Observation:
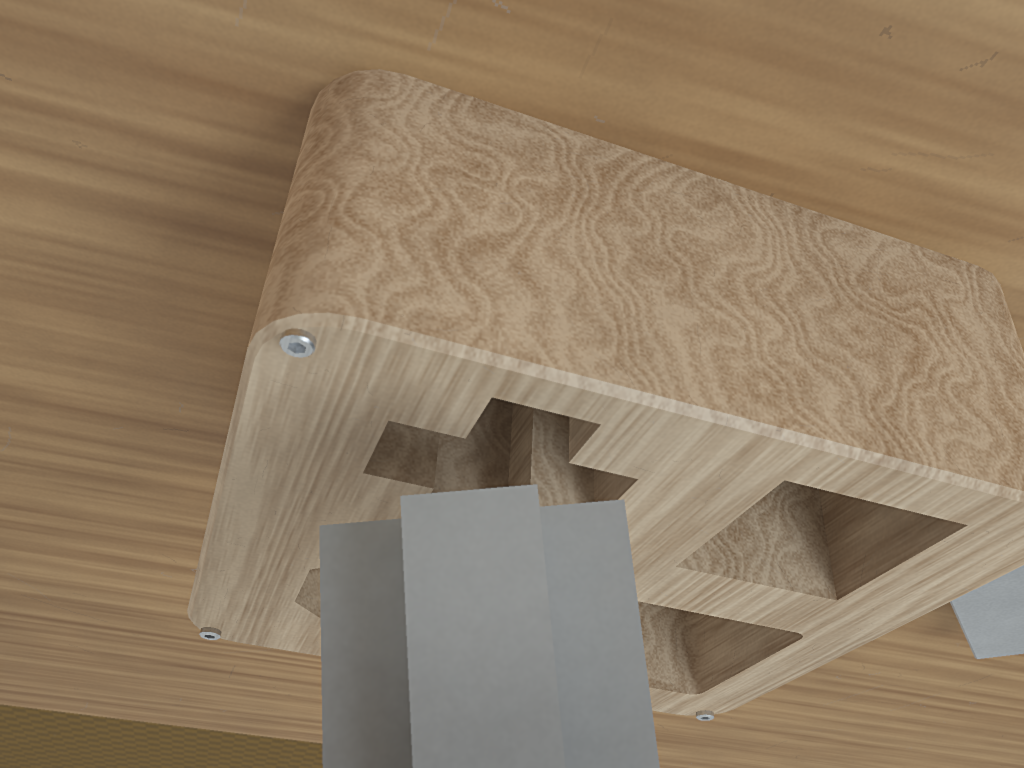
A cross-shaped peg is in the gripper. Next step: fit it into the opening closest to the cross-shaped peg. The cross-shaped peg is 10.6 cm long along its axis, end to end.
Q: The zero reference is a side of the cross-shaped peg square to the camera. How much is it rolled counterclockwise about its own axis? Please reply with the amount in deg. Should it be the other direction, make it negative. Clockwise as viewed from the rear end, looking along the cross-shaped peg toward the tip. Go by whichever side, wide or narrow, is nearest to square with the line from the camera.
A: 1
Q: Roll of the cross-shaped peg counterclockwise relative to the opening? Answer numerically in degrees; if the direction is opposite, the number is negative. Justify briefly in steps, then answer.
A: Across its tip, its midline runs from [330, 537] to [617, 513]
Matched to the opening, that would run from [330, 526] to [603, 524]
So it's rolled about 21° counterclockwise
Answer: 21
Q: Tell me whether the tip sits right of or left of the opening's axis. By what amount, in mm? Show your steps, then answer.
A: Tip at [474, 525], opening at [499, 476]
Gap along the axis ≈ 13.4 mm
Pushed straight in, it lands at [481, 435]
Its miss has a component of 20.4 px left
Scale that way ≈ 7.2 px/mm
Offset = 20.4 / 7.2 = 2.8 mm
Answer: Left, 2.8 mm
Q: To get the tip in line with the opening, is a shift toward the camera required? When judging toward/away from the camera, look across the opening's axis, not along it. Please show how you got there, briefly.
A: Tip at [474, 525], opening at [499, 476]
Gap along the axis ≈ 13.4 mm
Pushed straight in, it lands at [481, 435]
Its miss has a component of 39.1 px toward the camera
Scale that way ≈ 3.72 px/mm
Offset = 39.1 / 3.72 = 10.5 mm
Answer: No
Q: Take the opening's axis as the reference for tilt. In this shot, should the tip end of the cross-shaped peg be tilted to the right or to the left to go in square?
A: It should be tilted to the right.
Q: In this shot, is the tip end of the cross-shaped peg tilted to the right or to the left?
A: It's tilted to the left.
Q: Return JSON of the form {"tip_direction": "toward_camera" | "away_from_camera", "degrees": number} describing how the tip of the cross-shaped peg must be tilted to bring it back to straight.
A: {"tip_direction": "away_from_camera", "degrees": 15}
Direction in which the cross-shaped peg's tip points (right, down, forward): [-0.09, -0.93, 0.35]
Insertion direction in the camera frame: [0.05, -0.81, 0.58]
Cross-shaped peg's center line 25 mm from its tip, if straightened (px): [459, 729]
